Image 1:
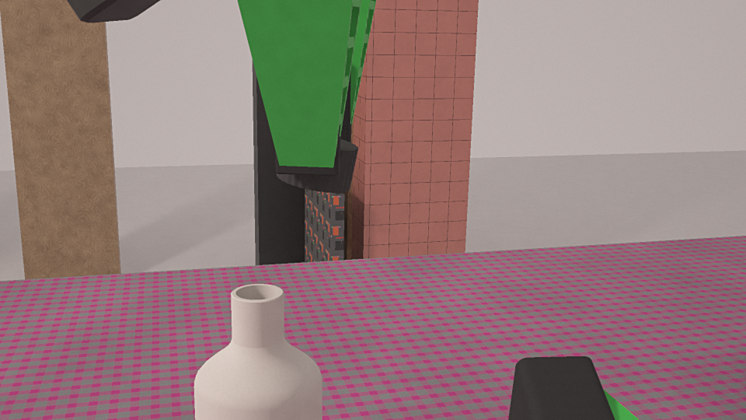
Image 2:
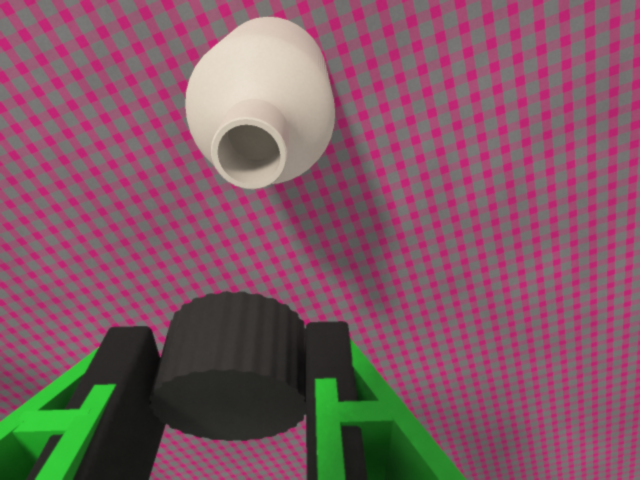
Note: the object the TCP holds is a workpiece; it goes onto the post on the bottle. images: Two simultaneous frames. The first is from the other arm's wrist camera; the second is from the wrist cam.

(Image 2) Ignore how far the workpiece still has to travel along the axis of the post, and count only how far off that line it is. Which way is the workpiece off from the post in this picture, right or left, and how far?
Right, 5.5 mm

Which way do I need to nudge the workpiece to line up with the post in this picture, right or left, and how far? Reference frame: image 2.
Left, 5.5 mm

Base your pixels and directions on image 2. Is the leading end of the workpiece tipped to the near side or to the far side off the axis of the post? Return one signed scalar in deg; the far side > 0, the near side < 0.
-10

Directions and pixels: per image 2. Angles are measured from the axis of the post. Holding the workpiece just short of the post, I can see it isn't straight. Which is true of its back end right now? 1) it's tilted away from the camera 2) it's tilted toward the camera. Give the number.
1

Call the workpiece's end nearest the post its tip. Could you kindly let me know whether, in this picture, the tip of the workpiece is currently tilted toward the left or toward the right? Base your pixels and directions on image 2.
The tip is tilted toward the left.

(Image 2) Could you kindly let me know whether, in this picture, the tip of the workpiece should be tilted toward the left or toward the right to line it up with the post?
The tip should be tilted toward the right.

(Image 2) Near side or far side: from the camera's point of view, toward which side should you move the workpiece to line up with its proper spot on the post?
Near side

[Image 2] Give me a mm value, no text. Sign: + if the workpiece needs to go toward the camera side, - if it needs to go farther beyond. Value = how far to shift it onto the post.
16.1
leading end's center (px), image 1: [313, 181]
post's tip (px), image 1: [257, 292]
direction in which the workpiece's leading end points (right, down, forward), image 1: [-0.21, 0.95, 0.25]
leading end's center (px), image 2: [239, 334]
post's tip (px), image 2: [249, 155]
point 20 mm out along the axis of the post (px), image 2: [236, 198]
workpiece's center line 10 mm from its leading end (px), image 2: [232, 393]
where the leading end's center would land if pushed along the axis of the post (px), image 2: [259, 225]
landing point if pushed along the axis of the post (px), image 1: [313, 294]

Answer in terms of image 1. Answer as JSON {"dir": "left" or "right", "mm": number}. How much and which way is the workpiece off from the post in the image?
{"dir": "right", "mm": 16.8}

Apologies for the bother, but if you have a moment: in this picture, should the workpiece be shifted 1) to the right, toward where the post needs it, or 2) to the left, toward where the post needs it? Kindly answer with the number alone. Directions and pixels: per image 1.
2

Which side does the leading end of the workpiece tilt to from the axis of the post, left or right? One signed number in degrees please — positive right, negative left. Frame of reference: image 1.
-11

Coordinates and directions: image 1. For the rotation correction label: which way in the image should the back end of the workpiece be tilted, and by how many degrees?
Left, 11°
